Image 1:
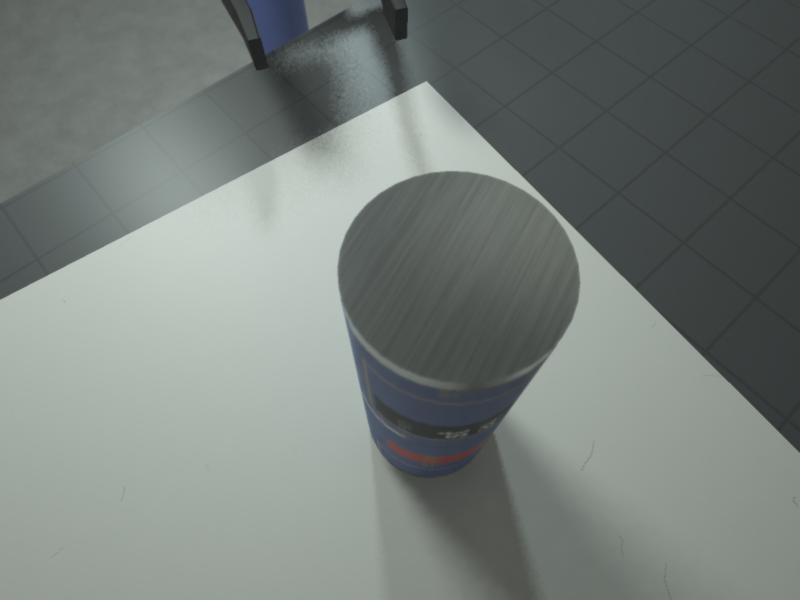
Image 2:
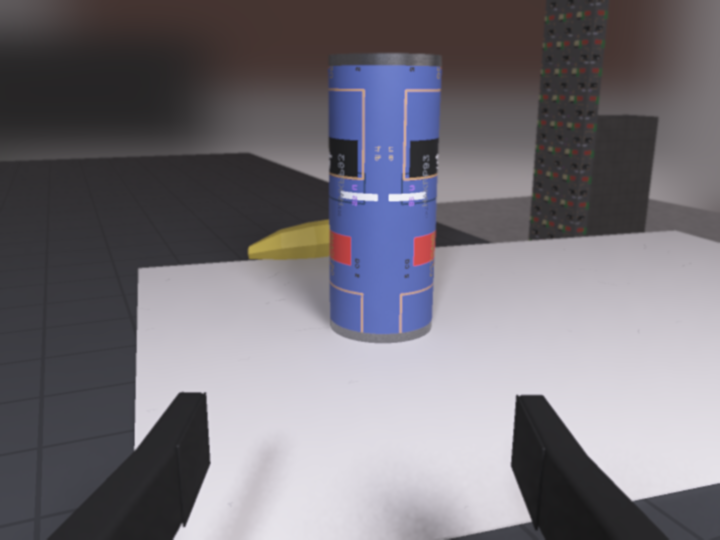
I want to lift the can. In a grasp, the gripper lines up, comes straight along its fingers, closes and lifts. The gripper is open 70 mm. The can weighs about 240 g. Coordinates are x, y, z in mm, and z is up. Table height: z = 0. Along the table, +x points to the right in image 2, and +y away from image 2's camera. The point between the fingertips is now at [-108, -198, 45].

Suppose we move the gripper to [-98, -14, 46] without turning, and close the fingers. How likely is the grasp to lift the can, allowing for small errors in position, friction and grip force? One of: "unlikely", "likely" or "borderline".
borderline

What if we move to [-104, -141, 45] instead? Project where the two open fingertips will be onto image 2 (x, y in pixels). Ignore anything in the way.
[262, 338] and [487, 339]
